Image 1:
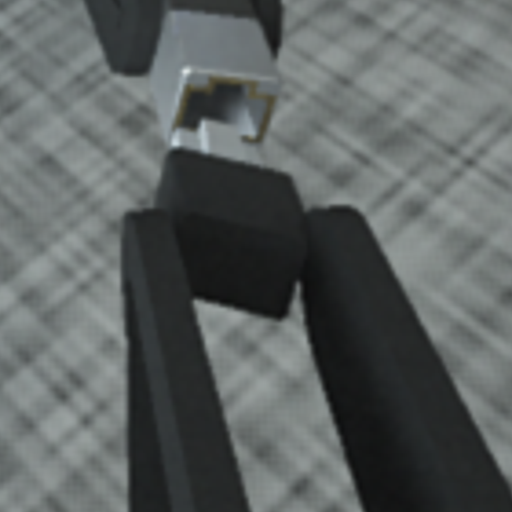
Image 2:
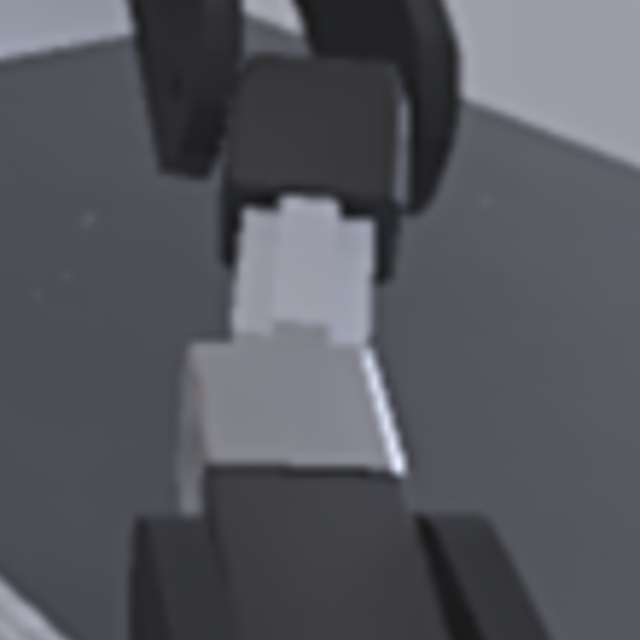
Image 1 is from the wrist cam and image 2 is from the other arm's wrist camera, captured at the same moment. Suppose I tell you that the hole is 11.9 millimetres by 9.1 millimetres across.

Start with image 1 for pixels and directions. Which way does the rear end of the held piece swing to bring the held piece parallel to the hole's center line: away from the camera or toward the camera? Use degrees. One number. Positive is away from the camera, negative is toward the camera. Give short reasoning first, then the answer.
If it were straight, the held piece would be seen about 41° from end-on
It's seen about 21° from end-on
Its rear end leans 41 - 21 = 20° toward the camera, so its tip points away from the camera
So: +20
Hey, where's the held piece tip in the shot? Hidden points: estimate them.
(210, 158)
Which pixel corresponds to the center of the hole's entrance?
(223, 113)
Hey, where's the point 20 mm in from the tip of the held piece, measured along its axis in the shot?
(223, 215)
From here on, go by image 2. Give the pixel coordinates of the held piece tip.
(297, 363)
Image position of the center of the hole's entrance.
(271, 413)
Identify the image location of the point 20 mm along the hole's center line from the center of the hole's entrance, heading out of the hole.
(245, 282)
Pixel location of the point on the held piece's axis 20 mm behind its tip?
(310, 199)
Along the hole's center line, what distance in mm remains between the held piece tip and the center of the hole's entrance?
9.2 mm
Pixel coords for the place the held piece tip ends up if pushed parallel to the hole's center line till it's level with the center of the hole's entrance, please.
(311, 427)
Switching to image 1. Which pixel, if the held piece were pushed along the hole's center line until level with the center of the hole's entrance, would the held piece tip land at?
(198, 118)
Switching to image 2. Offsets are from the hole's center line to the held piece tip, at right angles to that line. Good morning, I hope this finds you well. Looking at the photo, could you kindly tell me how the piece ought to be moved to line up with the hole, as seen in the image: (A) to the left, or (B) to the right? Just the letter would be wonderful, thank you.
A
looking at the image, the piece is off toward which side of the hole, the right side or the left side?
the right side
